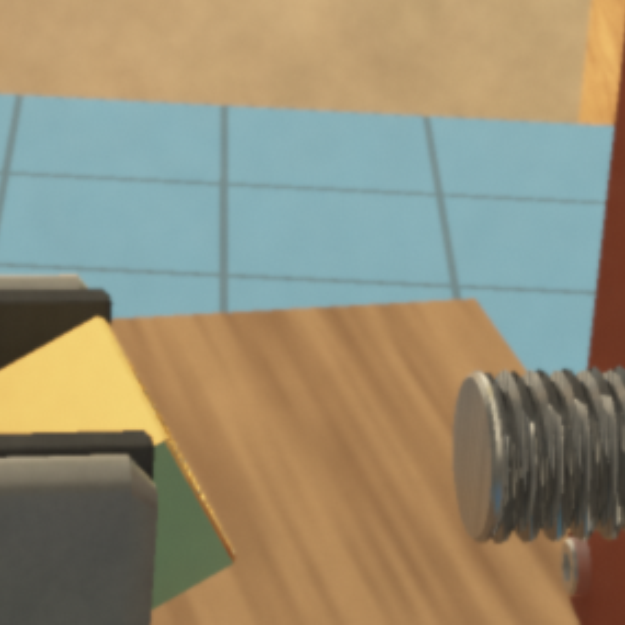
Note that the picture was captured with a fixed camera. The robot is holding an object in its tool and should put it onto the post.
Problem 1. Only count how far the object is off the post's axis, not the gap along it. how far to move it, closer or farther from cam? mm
closer, 11.6 mm

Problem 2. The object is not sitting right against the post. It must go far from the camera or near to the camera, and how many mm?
Near to the camera, by 11.6 mm.

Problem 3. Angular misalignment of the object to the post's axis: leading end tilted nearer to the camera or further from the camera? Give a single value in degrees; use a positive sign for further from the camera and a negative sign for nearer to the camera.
-9

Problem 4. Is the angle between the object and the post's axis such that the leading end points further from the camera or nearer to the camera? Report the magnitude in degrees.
Nearer, 9°

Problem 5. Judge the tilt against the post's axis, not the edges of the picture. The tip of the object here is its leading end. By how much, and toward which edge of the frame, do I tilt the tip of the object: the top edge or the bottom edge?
28° toward the bottom edge

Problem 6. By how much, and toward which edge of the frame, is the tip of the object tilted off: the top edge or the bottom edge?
28° toward the top edge

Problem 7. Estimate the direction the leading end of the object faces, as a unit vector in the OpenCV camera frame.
[0.87, -0.48, 0.11]

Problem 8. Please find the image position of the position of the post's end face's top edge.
(468, 372)

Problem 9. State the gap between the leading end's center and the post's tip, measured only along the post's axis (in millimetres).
18.8 mm

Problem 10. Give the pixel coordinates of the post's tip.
(471, 457)

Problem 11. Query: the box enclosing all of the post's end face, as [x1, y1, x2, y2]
[451, 372, 492, 542]

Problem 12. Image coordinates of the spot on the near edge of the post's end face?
(492, 457)

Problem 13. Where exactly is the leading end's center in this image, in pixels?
(170, 437)

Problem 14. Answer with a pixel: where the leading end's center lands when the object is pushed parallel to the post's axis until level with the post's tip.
(431, 429)
